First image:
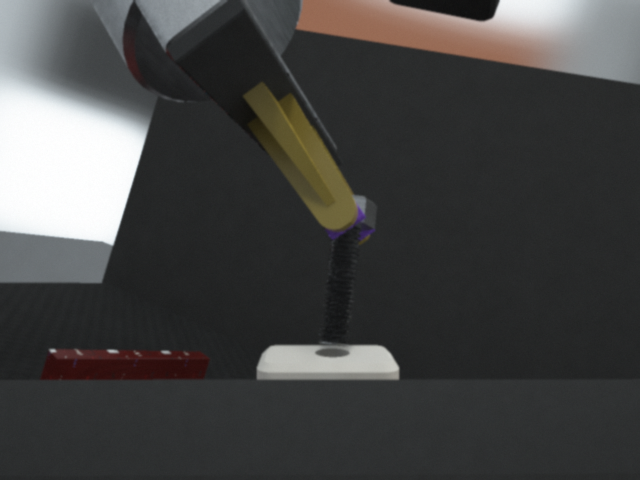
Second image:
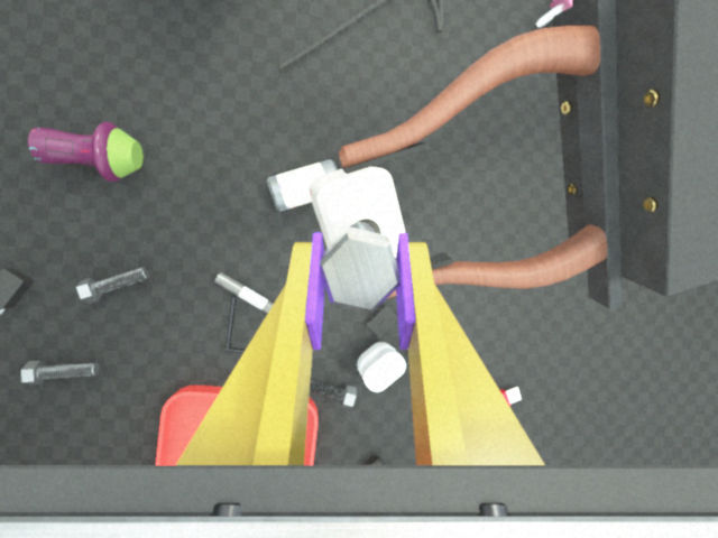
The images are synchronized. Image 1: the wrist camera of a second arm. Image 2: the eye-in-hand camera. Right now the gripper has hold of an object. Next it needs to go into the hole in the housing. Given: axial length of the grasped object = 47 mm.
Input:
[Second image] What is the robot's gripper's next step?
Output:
Swing the object's rear end 13° right and 3° down in the image, pivoting on its leading end. Move the object 2 mm right. Then slide it straight in.
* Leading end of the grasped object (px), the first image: [333, 344]
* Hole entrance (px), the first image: [332, 352]
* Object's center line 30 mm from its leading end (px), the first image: [344, 250]
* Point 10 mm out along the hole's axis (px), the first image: [332, 320]
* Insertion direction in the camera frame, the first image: [0.00, 1.00, 0.03]
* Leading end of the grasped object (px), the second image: [360, 236]
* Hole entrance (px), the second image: [365, 234]
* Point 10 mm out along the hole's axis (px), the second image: [373, 241]
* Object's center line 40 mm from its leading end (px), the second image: [360, 266]
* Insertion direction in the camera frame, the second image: [-0.22, -0.32, 0.92]
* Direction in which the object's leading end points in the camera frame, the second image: [0.00, -0.27, 0.96]
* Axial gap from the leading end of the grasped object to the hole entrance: 2 mm
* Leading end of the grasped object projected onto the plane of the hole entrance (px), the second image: [358, 235]
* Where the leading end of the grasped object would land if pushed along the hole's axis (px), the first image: [333, 351]
